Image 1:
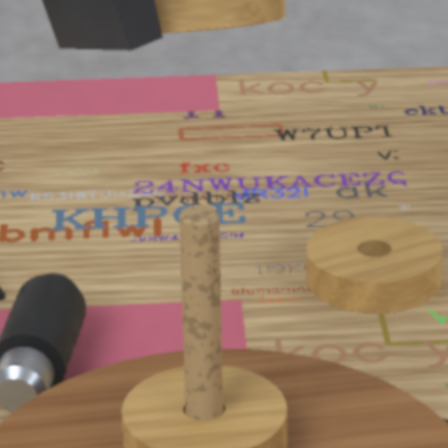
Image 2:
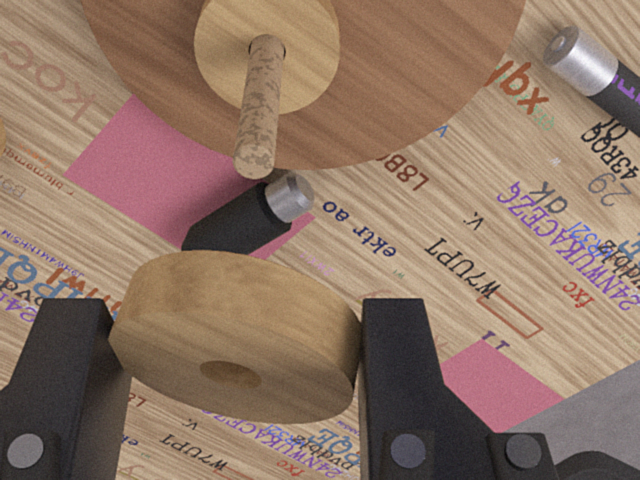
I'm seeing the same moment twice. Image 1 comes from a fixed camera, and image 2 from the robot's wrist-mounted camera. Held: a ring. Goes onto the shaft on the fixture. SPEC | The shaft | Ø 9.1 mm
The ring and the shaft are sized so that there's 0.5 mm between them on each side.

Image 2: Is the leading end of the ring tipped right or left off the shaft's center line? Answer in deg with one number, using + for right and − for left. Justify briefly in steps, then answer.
Leading end at (246, 317)
10 mm back along its center line: (231, 371)
If it were straight, that would be at (241, 363)
The difference has a component of 8.9 px left
At about 6.32 px/mm, that's 8.9 / 6.32 = 1.4 mm
Its back end leans asin(1.4 / 10) = 8° that way, so its leading end points right
Answer: 8
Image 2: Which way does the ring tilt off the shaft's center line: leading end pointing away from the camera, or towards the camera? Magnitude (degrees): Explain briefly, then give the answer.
If it were straight, the ring would be seen about 47° from end-on
It's seen about 64° from end-on
Its back end leans 64 - 47 = 17° away from the camera, so its leading end points towards the camera
Answer: 17 degrees towards
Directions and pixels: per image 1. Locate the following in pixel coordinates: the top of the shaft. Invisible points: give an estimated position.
(199, 213)
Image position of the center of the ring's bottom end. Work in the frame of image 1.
(193, 23)
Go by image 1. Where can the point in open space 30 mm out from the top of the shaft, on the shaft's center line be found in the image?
(196, 93)
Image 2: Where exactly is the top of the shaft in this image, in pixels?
(253, 163)
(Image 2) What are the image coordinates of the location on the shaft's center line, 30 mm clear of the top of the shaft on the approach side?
(241, 255)
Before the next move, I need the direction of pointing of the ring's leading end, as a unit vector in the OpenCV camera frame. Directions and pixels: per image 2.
[0.18, -0.82, 0.55]
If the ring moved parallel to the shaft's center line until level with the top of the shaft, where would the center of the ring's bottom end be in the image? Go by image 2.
(263, 155)
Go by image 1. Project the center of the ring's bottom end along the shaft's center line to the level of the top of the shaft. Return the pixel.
(198, 220)
